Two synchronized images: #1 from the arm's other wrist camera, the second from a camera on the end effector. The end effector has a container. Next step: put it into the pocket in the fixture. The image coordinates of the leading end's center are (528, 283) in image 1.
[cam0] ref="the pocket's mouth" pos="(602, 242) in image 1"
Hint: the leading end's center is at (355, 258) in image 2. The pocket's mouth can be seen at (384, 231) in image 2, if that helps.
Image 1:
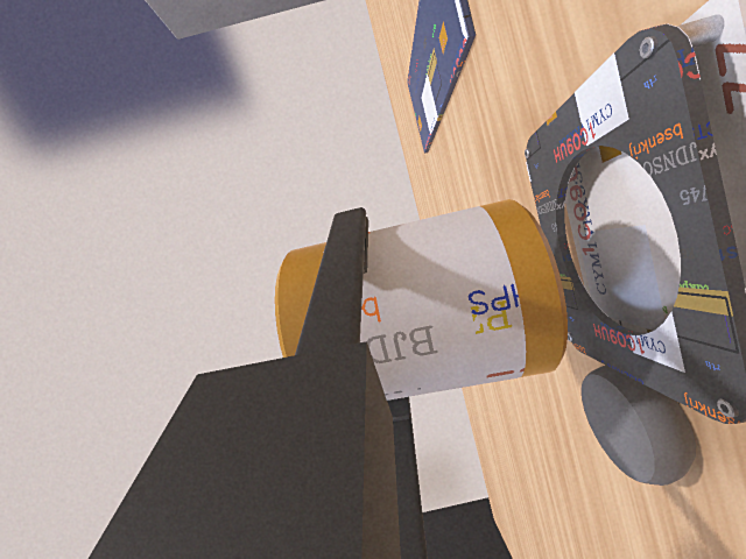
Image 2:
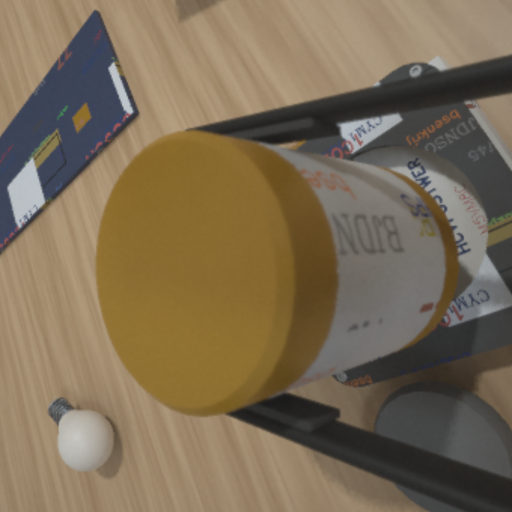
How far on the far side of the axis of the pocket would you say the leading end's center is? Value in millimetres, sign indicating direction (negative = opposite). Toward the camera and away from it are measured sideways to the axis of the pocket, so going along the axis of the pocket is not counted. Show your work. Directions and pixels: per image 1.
Image 1: leading end at (528, 283), pocket at (602, 242)
Image 2: leading end at (355, 258), pocket at (384, 231)
Let g be the gap along the axis, d the offset away from image 1's camera, and s the offset downward in image 1
s ≈ 7.4 mm
In image 1 it looks 22.8 mm out along the axis: 0.88 g + 0.48 d - 0.02 s = 22.8
In image 2 it looks 8.2 mm out along the axis: 0.38 g + 0.77 d - 0.51 s = 8.2
Solving: g = 24.1 mm, d = 3.7 mm
=> +3.7

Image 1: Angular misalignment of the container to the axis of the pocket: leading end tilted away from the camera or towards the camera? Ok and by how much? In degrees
1 degree towards

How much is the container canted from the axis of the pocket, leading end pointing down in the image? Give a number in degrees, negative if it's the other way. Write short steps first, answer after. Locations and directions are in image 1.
Leading end at (528, 283)
50 mm back along its center line: (383, 313)
If it were straight, that would be at (383, 317)
The difference has a component of 3.9 px up in the image
At about 2.86 px/mm, that's 3.9 / 2.86 = 1.4 mm
Its back end leans asin(1.4 / 50) = 2° that way, so its leading end points down in the image
=> +2
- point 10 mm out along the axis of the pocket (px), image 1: (570, 250)
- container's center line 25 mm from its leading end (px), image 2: (311, 261)
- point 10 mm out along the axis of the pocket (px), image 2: (372, 232)
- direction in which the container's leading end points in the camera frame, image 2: [0.77, 0.01, 0.64]
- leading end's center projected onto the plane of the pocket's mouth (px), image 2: (388, 255)
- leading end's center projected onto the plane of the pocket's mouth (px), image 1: (602, 266)

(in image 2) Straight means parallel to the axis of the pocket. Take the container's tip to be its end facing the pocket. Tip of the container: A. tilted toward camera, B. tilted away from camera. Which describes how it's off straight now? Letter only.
A

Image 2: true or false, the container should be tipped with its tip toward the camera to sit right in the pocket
false
